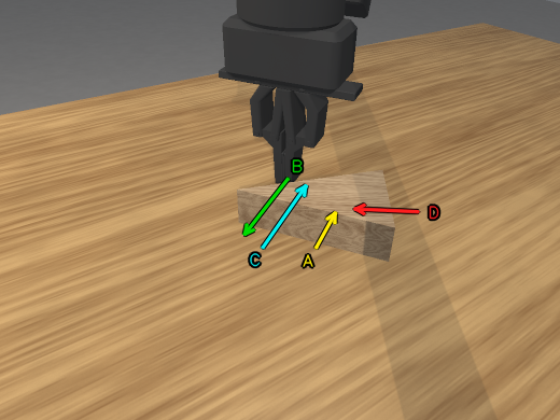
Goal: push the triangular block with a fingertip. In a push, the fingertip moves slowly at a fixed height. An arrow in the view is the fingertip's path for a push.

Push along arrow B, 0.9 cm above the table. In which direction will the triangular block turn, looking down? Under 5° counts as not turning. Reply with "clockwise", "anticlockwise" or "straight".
anticlockwise

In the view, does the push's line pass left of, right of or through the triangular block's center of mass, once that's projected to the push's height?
Left of it

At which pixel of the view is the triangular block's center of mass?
(336, 210)

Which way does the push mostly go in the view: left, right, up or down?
down

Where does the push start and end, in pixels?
From (287, 178) to (244, 234)
